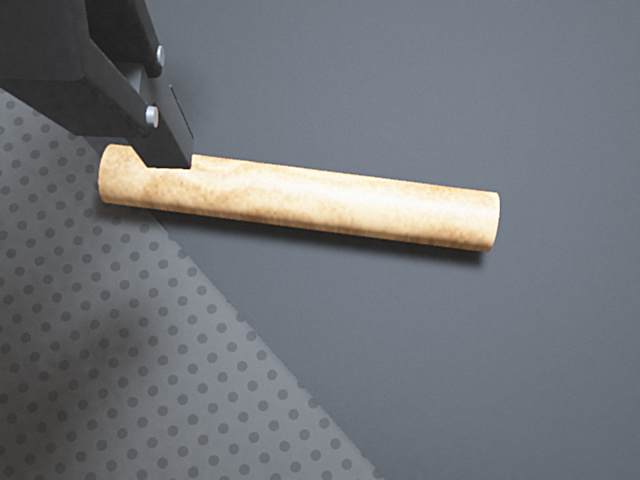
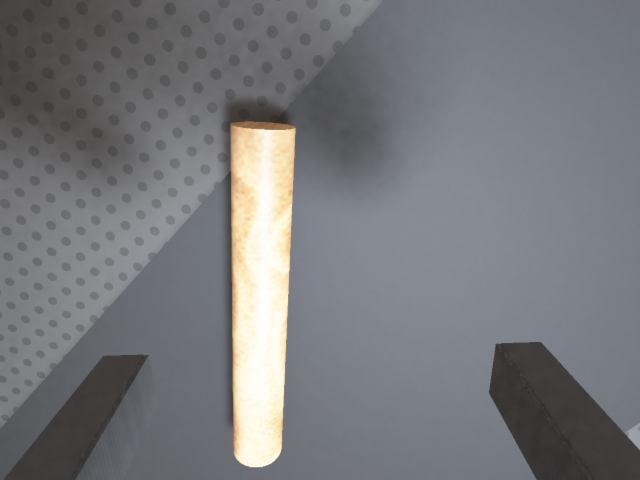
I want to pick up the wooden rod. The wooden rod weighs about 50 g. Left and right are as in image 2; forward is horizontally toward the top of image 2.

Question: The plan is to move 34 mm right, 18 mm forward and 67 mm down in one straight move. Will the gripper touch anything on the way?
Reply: No

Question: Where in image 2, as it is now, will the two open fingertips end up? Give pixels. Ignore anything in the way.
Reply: (303, 217) and (518, 210)
